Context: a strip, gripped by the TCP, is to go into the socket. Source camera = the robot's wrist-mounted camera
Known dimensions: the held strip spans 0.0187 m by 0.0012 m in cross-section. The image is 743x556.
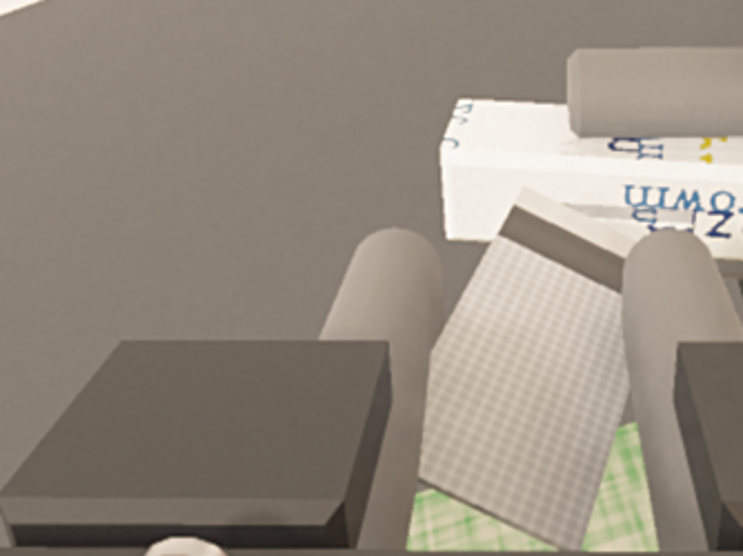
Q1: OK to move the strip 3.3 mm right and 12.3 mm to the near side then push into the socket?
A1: No. That move goes the wrong way. Swing the strip's tail end 9 deg right, pivoting on its leading end. Roll it 21 deg counterclockwise, as seen from its tail end. Shift the strip 3.3 mm right and 12.3 mm to the far side. Then slide it straight in.
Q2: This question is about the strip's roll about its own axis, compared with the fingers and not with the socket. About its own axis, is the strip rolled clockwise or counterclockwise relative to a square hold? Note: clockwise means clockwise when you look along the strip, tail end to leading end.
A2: Clockwise
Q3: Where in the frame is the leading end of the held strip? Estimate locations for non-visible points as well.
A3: (594, 224)
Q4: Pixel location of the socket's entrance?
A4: (621, 214)
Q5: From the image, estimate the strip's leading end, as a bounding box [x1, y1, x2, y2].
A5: [519, 185, 669, 264]
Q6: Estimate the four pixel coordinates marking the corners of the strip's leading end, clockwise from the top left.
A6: (523, 185), (669, 256), (665, 264), (519, 192)
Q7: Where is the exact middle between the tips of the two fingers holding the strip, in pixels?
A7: (532, 293)
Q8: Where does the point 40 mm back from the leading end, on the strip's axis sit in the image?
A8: (488, 477)
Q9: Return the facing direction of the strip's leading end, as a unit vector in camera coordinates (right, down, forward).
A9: [0.29, -0.63, 0.73]
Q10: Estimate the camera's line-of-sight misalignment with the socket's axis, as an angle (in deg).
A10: 33 deg
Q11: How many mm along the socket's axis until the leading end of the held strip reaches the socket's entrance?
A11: 21.4 mm
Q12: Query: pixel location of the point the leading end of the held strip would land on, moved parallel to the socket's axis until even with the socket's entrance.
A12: (606, 133)
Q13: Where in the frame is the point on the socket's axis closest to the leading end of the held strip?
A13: (612, 310)
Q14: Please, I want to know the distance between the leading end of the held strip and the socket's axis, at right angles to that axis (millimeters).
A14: 12.7 mm
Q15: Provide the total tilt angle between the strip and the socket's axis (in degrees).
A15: 9 deg
